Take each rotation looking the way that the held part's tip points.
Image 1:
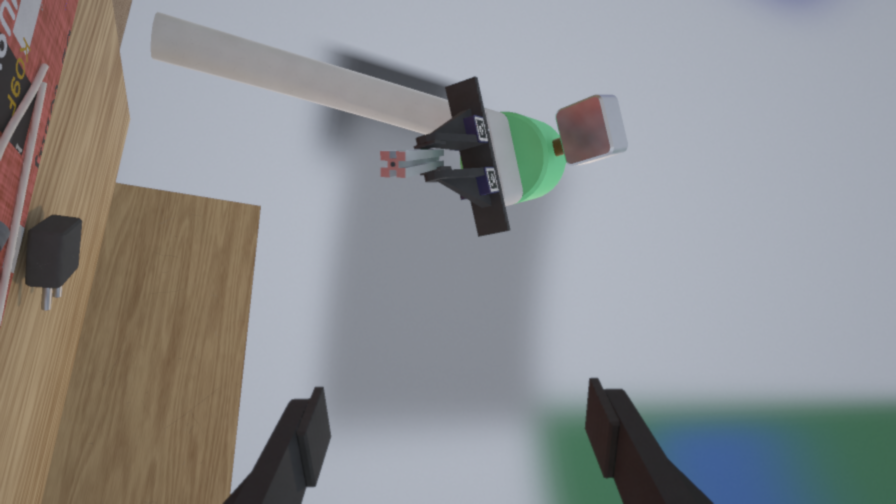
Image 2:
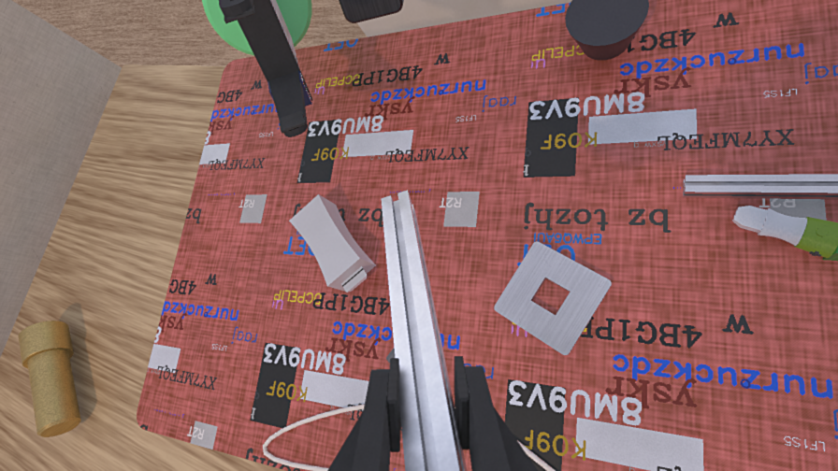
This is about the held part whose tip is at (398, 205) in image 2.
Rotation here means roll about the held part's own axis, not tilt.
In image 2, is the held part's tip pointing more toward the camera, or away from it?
Away
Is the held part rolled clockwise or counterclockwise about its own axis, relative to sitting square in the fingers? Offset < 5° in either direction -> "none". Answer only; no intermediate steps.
Counterclockwise
